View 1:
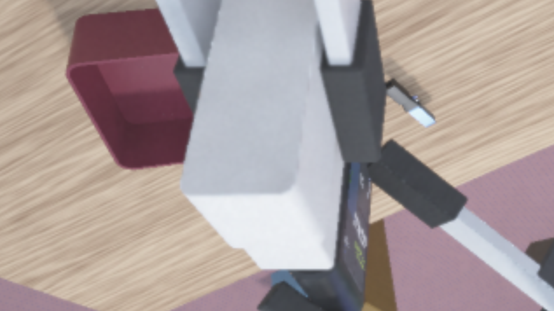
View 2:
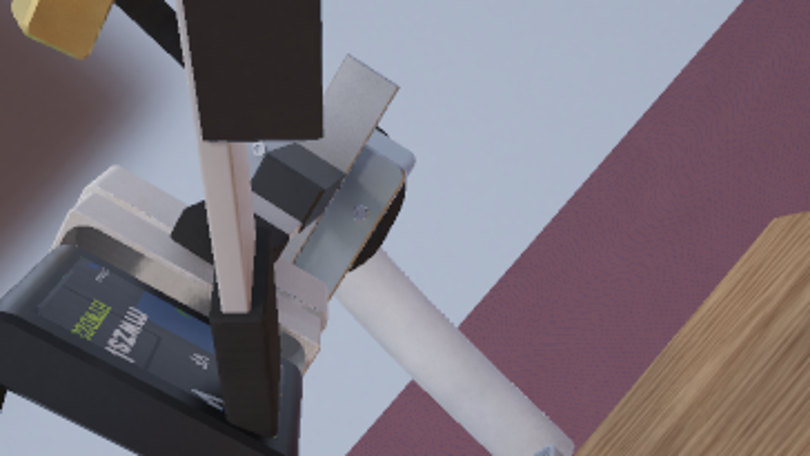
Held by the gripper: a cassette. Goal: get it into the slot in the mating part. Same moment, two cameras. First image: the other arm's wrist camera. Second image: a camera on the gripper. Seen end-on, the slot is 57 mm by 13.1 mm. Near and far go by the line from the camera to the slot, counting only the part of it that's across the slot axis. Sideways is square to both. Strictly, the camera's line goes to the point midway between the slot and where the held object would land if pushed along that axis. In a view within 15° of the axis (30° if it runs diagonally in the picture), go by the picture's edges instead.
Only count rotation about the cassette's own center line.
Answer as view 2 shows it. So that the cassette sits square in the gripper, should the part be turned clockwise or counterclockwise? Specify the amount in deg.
32° counterclockwise

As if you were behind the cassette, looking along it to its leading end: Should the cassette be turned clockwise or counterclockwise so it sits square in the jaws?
counterclockwise

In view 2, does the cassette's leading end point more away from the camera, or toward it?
away

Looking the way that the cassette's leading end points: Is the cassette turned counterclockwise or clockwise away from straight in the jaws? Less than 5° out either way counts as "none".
clockwise

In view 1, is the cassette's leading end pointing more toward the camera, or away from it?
toward
